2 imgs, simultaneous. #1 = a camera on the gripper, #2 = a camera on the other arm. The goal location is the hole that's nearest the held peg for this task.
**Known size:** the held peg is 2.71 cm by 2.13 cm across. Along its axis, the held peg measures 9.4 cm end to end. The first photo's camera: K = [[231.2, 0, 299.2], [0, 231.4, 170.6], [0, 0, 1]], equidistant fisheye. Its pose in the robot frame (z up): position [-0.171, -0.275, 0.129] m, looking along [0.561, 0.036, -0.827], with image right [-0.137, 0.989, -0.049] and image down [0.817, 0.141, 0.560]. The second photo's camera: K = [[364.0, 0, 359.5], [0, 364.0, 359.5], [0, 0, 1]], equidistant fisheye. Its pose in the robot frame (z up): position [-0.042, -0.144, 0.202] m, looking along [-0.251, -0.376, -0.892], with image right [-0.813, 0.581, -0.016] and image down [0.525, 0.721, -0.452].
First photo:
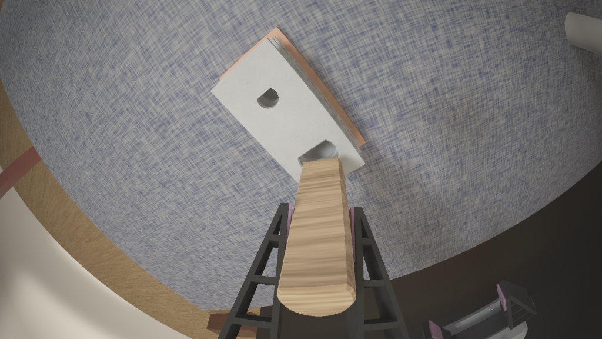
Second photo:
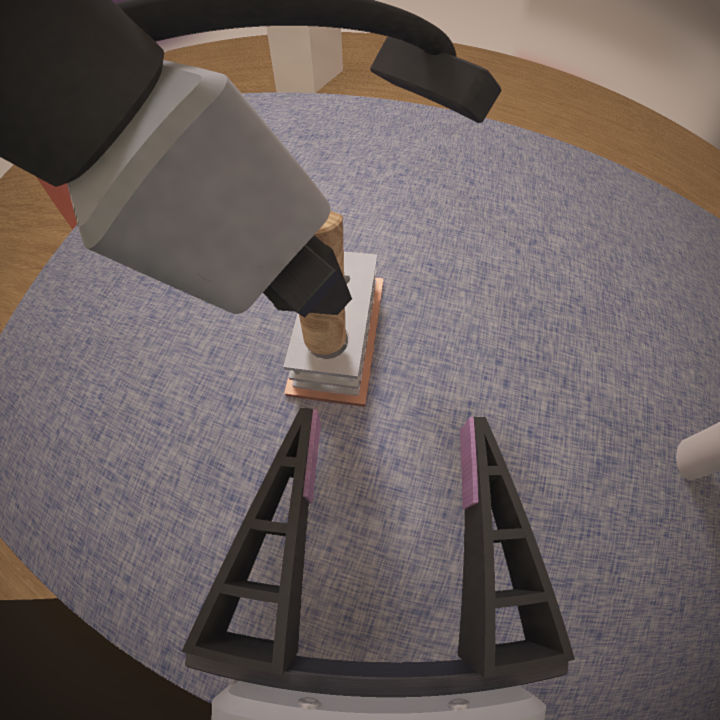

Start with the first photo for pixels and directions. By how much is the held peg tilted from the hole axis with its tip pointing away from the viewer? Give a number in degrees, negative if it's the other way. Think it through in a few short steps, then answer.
If it were straight, the held peg would be seen about 34° from end-on
It's seen about 28° from end-on
Its rear end leans 34 - 28 = 6° toward the viewer, so its tip points away from the viewer
Answer: 6
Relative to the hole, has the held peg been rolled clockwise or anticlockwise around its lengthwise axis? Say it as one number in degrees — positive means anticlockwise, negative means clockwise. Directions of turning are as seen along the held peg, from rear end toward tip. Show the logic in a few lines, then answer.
Across its tip, its midline runs from [304, 172] to [341, 166]
Matched to the hole, that would run from [307, 178] to [338, 160]
So it's rolled about 25° clockwise
Answer: -25
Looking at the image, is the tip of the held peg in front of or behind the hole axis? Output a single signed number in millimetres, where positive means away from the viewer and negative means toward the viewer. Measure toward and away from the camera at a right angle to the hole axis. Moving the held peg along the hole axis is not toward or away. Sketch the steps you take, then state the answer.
The first photo: tip at [322, 169], hole at [319, 157]
The second photo: tip at [324, 337], hole at [327, 340]
Let g be the gap along the axis, d the offset away from the first photo's camera, and s the offset to the right in the first photo
s ≈ 2.1 mm
In the first photo it looks 7.9 mm out along the axis: 0.51 g + 0.86 d - 0.01 s = 7.9
In the second photo it looks 1.7 mm out along the axis: 0.51 g - 0.52 d - 0.69 s = 1.7
Solving: g = 9.7 mm, d = 3.5 mm
Answer: 3.5
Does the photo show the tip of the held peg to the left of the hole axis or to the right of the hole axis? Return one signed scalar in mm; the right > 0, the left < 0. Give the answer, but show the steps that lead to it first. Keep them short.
Tip at [322, 169], hole at [319, 157]
Gap along the axis ≈ 9.7 mm
Pushed straight in, it lands at [322, 161]
Its miss has a component of 3.0 px to the right
Scale that way ≈ 1.45 px/mm
Offset = 3.0 / 1.45 = 2.1 mm
Answer: 2.1
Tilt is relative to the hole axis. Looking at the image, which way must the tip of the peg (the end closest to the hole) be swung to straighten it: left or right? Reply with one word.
left
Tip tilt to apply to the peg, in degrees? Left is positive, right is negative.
+3°
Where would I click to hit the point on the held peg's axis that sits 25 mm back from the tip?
[322, 190]
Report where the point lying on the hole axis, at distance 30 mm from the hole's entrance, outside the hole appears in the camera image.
[320, 184]
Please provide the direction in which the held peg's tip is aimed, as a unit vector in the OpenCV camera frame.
[0.10, -0.48, 0.87]
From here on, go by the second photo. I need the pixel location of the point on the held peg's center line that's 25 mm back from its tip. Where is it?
[322, 312]
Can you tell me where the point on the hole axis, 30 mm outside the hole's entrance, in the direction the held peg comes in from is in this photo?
[322, 314]
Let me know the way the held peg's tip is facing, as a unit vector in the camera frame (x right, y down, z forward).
[-0.01, 0.54, 0.84]
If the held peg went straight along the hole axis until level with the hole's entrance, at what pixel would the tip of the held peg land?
[326, 345]
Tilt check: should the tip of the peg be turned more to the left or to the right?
right
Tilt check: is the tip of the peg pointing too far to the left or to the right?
left
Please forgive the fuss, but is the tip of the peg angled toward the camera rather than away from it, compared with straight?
Yes
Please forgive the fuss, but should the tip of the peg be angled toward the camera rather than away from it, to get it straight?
No
